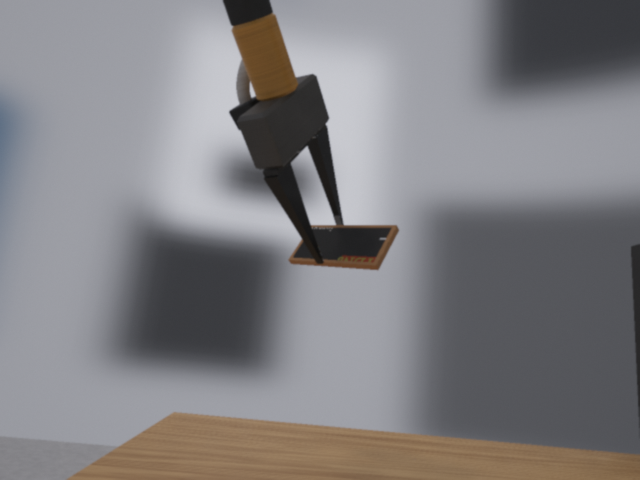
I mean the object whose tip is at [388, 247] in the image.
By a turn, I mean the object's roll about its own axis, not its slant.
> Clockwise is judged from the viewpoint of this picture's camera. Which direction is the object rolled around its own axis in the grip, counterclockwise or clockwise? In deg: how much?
counterclockwise, 10.7 degrees
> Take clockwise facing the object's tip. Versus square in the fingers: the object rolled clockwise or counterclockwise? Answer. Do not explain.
counterclockwise
